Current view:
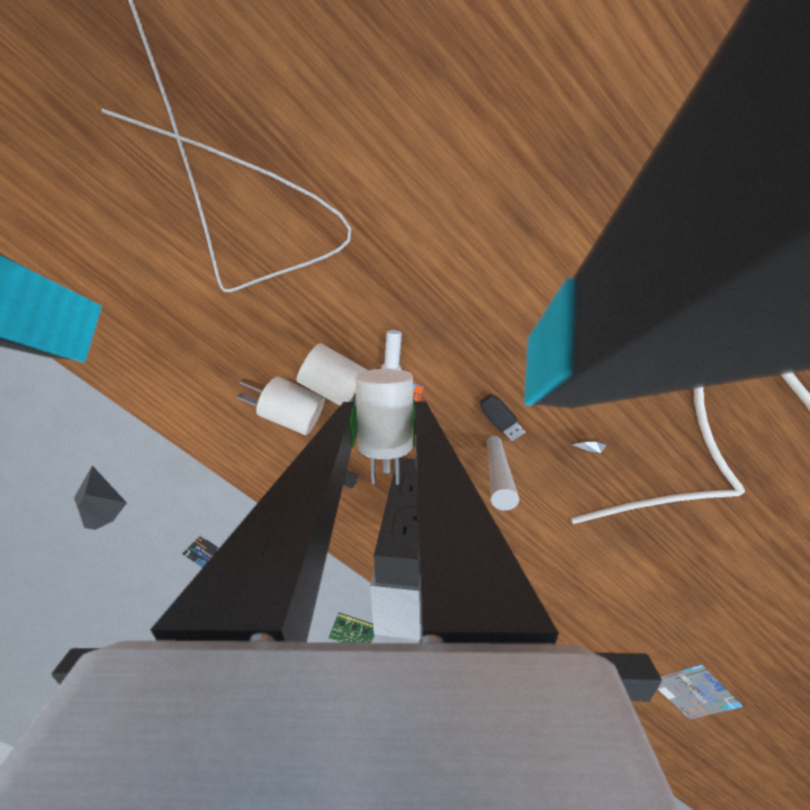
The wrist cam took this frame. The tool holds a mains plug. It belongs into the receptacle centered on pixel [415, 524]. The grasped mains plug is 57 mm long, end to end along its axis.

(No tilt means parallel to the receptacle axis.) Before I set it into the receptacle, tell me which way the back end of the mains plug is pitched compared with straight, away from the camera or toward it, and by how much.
Away from the camera by 9°

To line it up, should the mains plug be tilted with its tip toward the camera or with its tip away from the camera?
Tilt it 9° with its tip away from the camera.

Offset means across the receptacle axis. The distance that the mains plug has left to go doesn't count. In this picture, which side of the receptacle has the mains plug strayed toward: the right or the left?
It has strayed toward the left.

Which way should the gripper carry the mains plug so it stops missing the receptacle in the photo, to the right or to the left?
It should carry it to the right.

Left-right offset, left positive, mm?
16.7 mm

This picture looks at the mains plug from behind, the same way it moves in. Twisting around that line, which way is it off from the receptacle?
Counterclockwise.

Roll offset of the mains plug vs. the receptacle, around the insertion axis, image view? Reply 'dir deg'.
ccw 6

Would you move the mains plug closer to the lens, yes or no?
No

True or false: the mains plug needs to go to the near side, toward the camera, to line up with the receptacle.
False

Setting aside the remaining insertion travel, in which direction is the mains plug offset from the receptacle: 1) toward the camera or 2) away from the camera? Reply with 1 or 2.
1
